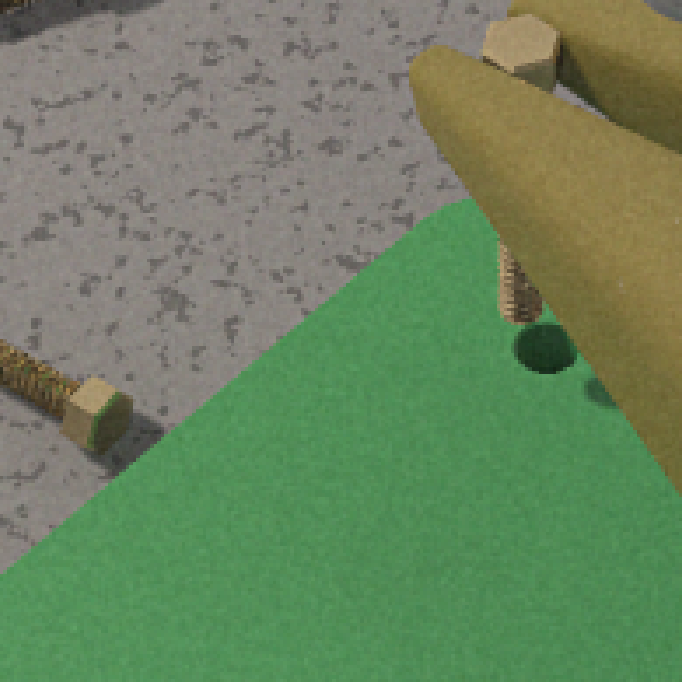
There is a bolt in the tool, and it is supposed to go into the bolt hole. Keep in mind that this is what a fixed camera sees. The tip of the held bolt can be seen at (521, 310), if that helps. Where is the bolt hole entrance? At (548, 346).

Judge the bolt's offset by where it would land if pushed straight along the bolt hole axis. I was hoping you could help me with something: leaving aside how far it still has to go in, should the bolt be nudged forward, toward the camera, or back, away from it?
back
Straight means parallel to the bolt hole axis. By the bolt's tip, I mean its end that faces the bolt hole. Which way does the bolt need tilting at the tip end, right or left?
Right
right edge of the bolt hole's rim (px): (580, 345)
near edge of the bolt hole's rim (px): (549, 371)
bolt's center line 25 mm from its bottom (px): (522, 41)
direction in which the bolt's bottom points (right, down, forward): [-0.01, 0.75, 0.66]
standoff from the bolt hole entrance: 6 mm
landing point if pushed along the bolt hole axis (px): (524, 371)
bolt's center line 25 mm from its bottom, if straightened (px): (509, 49)
